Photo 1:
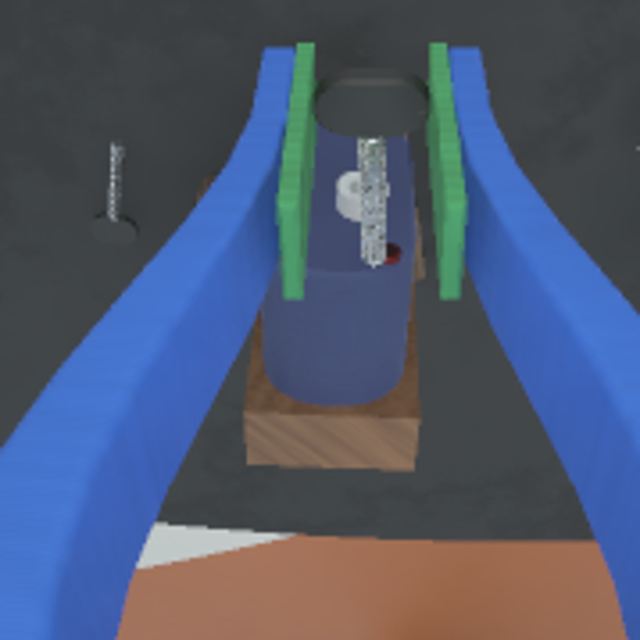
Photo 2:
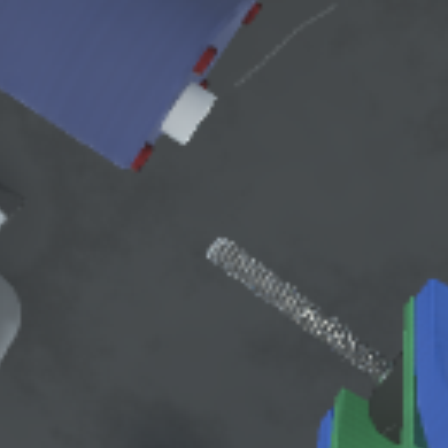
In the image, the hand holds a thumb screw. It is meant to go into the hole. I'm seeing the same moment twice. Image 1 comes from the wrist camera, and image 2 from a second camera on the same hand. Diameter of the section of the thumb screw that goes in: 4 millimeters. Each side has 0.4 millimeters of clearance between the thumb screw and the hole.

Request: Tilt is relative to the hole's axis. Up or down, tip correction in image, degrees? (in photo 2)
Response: Down 3°

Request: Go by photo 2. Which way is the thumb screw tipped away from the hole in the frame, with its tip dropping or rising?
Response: rising

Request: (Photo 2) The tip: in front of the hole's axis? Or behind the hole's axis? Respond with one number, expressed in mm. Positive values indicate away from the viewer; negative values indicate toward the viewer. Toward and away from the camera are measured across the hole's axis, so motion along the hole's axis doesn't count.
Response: -31.1

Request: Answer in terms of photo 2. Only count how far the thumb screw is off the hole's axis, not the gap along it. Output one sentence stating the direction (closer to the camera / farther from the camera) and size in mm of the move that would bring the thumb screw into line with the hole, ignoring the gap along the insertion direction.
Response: Move it 31.1 mm farther from the camera.

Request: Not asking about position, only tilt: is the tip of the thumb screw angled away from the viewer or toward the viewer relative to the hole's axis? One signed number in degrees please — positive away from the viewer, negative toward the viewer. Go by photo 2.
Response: +14

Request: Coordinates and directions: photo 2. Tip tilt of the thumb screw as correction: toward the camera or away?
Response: As correction, the tip should be tilted 14° toward the camera.

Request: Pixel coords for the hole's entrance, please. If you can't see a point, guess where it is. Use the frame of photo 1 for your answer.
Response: x=362, y=185

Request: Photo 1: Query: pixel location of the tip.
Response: x=373, y=256

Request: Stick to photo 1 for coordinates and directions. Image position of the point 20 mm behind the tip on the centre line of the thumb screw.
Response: x=372, y=175

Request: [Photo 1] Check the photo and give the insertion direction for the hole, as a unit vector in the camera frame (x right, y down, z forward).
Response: [-0.04, 0.85, 0.53]

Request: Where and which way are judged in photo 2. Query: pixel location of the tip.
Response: x=214, y=246

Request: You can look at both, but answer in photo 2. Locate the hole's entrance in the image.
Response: x=200, y=120

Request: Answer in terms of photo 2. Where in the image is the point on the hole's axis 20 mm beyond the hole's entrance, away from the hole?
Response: x=298, y=186

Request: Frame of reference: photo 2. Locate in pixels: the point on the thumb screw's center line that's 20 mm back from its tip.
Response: x=330, y=332

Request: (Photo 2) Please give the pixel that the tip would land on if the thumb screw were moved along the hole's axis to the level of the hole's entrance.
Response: x=142, y=199

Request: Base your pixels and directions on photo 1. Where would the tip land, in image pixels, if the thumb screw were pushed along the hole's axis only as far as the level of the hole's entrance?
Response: x=370, y=311
